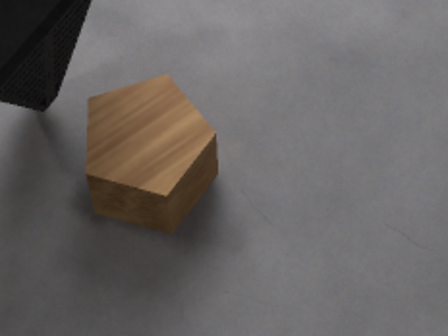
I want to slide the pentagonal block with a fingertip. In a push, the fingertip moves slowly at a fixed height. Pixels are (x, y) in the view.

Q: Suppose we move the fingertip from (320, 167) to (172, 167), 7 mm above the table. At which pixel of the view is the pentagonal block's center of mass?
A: (147, 155)

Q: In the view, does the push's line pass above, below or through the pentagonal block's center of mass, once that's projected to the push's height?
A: Through it

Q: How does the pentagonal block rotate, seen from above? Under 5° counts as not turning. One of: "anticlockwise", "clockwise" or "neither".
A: neither
